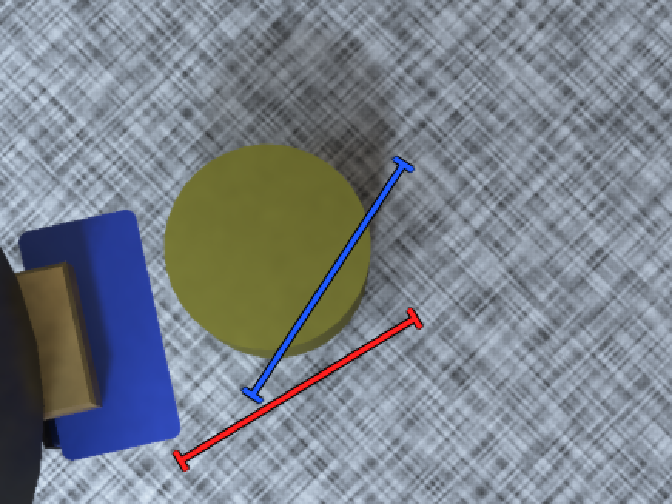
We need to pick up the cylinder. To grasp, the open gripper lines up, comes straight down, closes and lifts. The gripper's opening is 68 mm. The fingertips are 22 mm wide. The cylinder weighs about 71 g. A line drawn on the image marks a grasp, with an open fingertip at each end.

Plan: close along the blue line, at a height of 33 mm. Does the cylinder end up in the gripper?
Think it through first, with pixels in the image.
Open fingertips: (252, 395) and (403, 164)
Way in: clear.
The fingers overlap it by 7 mm from their tips.
Width at the pads: 48 mm
Once gripped, the pads press on it about 15° from head-on.
Weight: about 71 g
Center of mass: (271, 255), 15 mm horizontally from the middle of where it's gripped
The pads can hold that.
Answer: Yes
